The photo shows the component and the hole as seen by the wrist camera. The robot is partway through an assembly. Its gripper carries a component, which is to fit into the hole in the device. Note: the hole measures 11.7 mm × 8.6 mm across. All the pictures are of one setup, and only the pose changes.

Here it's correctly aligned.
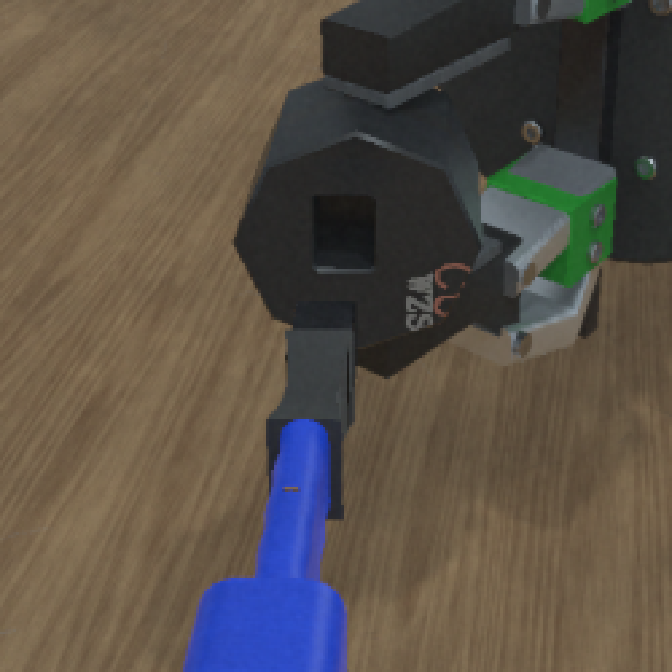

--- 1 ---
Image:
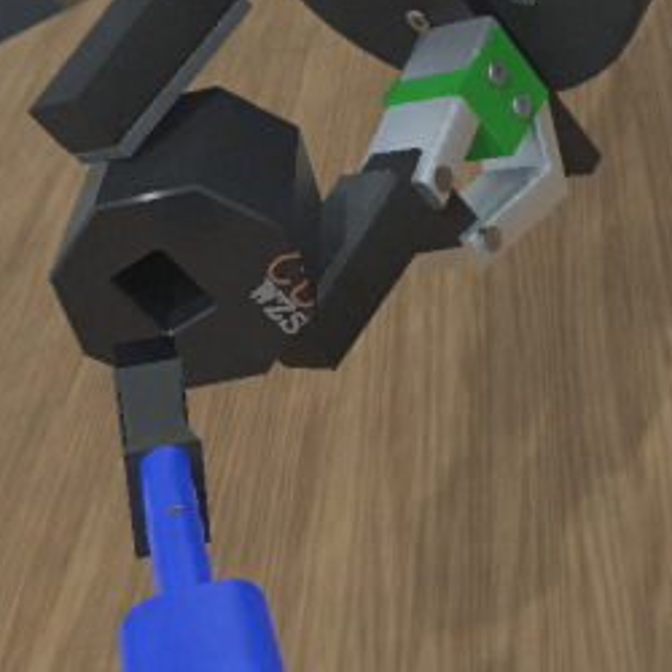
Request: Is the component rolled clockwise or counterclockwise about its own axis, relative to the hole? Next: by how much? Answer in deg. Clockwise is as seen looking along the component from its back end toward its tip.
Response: 35 degrees clockwise

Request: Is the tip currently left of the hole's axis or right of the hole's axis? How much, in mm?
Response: 0.1 mm right

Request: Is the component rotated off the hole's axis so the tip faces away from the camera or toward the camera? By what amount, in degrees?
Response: 13 degrees away

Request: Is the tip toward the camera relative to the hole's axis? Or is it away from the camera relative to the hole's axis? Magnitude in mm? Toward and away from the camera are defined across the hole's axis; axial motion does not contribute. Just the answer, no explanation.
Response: 1.6 mm toward

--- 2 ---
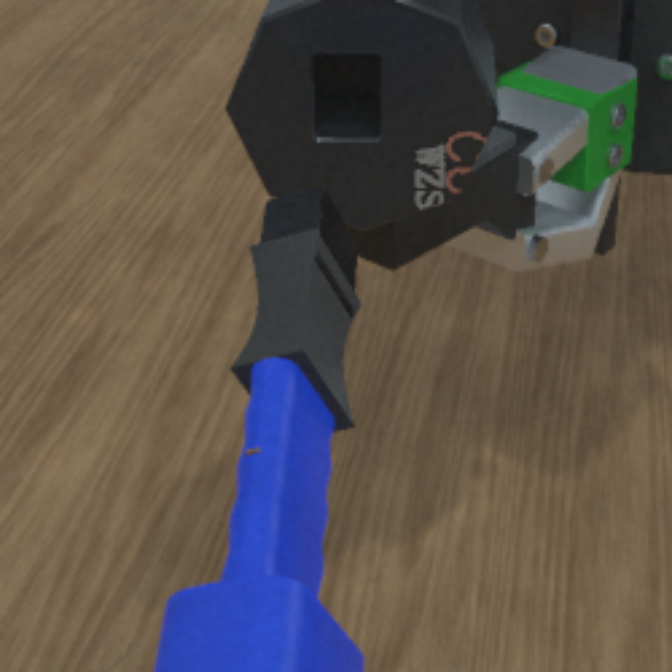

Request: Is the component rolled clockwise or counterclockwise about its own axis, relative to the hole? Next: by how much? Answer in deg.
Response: 21 degrees counterclockwise

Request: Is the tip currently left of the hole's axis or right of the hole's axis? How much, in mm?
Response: 1.0 mm left

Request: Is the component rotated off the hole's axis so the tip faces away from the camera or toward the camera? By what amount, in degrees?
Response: 16 degrees toward

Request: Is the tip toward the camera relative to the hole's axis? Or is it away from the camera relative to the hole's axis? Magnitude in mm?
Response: 6.5 mm away

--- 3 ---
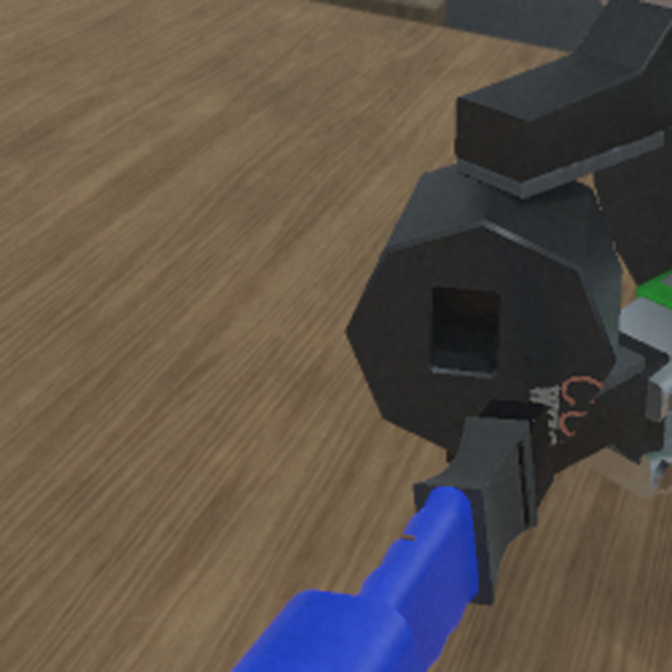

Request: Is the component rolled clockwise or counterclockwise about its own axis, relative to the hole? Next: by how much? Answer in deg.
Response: 9 degrees counterclockwise

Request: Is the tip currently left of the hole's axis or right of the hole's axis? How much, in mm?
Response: 10.6 mm right

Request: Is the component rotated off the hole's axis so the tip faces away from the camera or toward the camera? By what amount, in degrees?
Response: 4 degrees away

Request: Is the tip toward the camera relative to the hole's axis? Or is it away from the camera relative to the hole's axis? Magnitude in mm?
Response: 6.5 mm away

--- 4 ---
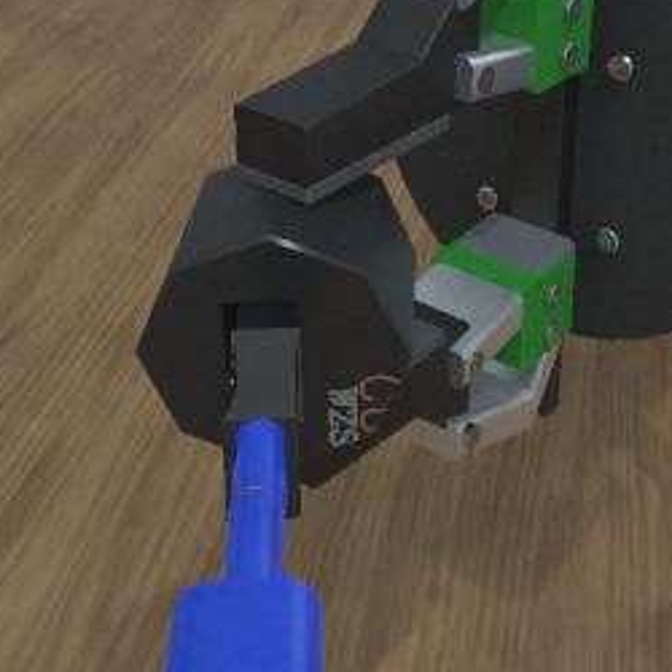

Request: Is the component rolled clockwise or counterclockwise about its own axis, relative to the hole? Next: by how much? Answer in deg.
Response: 0 degrees

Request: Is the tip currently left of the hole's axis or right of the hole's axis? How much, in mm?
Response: 1.3 mm right

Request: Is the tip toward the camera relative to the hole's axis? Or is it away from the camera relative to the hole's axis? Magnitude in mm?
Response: 5.9 mm toward

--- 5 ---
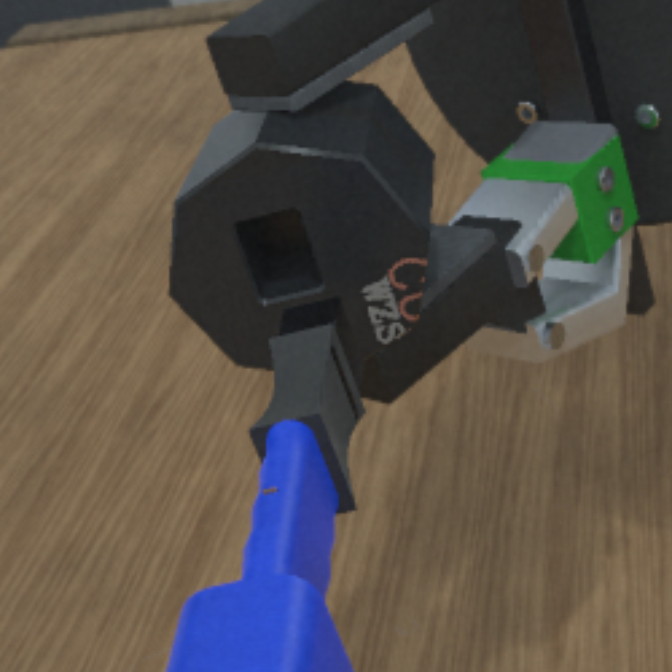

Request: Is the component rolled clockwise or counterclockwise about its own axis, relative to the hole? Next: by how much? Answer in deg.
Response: 0 degrees

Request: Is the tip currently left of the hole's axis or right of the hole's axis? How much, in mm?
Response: 8.0 mm right

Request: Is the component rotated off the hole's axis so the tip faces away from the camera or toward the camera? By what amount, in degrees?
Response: 2 degrees toward

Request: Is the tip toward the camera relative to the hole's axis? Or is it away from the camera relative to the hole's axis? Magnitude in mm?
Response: 3.2 mm away

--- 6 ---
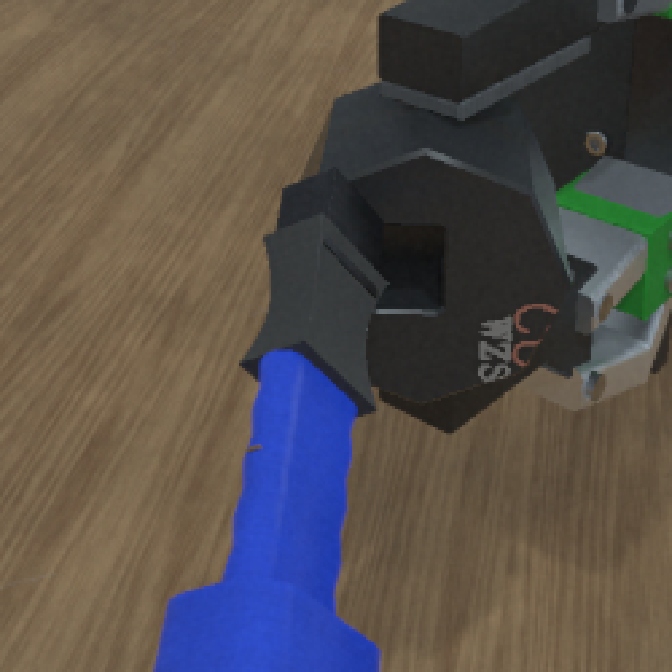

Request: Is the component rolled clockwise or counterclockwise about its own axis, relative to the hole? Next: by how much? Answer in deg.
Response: 31 degrees counterclockwise

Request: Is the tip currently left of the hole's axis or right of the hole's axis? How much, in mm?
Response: 9.4 mm left

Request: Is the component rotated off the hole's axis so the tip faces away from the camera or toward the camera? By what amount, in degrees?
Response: 19 degrees toward

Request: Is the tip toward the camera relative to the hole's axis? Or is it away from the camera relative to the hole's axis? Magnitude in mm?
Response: 9.8 mm toward

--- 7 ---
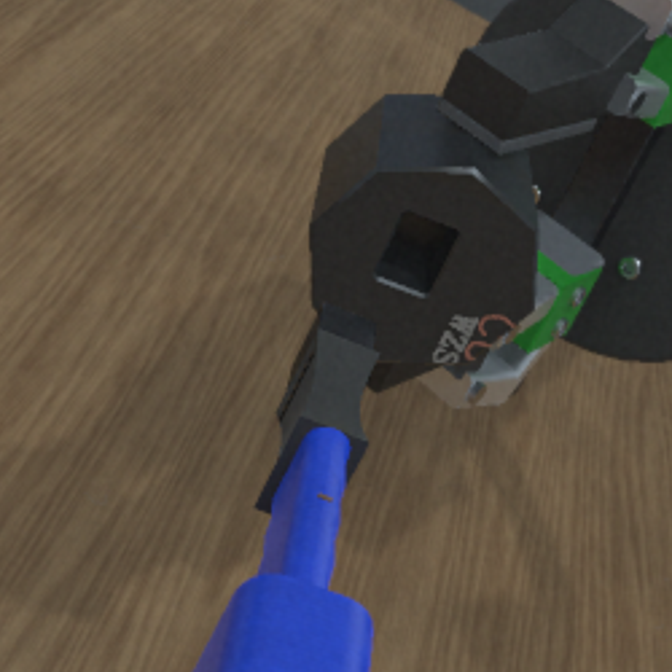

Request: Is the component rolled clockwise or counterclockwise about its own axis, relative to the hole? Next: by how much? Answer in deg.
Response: 2 degrees clockwise

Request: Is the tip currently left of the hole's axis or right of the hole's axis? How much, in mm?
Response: 9.8 mm left

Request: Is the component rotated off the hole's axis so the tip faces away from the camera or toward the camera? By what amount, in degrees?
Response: 1 degree away

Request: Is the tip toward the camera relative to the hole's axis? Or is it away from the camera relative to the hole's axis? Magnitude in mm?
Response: 2.4 mm toward
